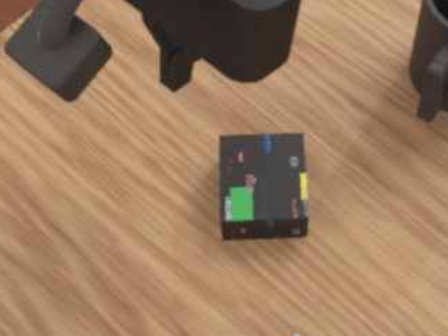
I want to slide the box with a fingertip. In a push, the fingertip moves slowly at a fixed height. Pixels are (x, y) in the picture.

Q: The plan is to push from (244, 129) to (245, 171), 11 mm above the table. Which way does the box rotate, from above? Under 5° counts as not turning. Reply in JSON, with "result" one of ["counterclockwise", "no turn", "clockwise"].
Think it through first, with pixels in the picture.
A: In the picture, it goes mostly down.
The center of mass is at (263, 186).
The push's line passes left of the center of mass.
Pushing down, left of the center of mass, turns it counterclockwise.
Answer: {"result": "counterclockwise"}
